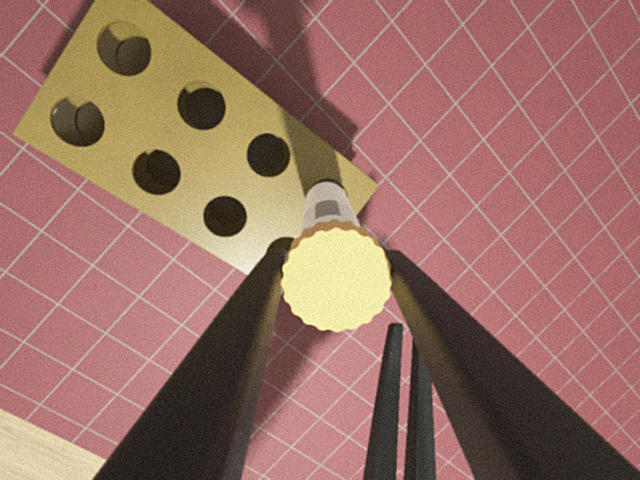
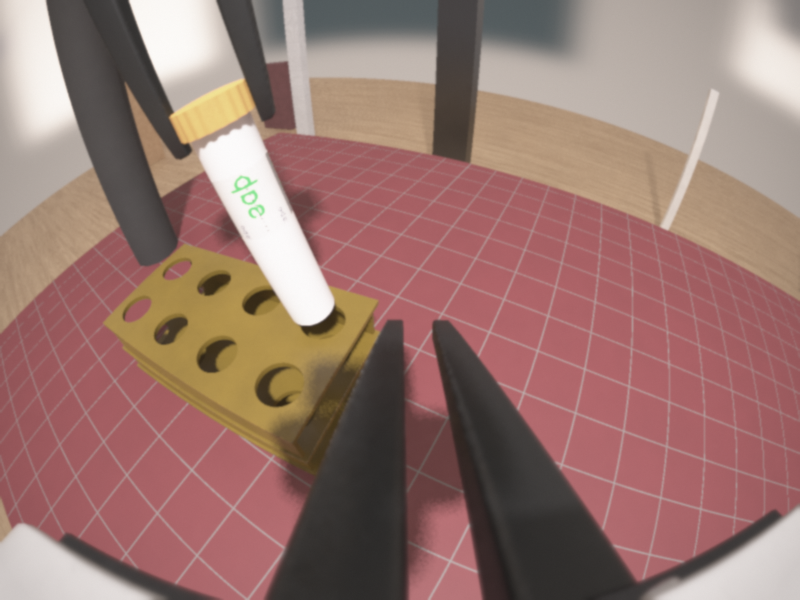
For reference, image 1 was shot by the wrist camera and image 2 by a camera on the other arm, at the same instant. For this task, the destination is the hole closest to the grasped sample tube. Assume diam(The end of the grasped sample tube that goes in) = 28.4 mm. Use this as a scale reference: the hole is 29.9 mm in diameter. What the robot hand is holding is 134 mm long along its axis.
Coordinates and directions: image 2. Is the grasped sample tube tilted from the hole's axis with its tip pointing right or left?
Right
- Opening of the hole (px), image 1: (327, 199)
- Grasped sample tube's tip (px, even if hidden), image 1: (326, 202)
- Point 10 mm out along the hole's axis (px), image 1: (330, 201)
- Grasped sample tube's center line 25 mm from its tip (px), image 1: (327, 210)
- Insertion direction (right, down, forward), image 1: [-0.19, -0.26, 0.95]
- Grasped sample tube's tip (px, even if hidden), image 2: (312, 307)
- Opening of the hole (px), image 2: (322, 320)
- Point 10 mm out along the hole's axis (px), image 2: (320, 310)
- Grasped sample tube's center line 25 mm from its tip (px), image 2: (296, 279)
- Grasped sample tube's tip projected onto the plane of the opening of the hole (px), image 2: (316, 322)
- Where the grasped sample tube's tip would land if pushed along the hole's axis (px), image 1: (322, 199)
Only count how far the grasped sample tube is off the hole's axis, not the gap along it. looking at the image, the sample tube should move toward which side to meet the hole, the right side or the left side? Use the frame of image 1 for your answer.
the right side
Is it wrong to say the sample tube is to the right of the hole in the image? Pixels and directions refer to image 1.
Yes
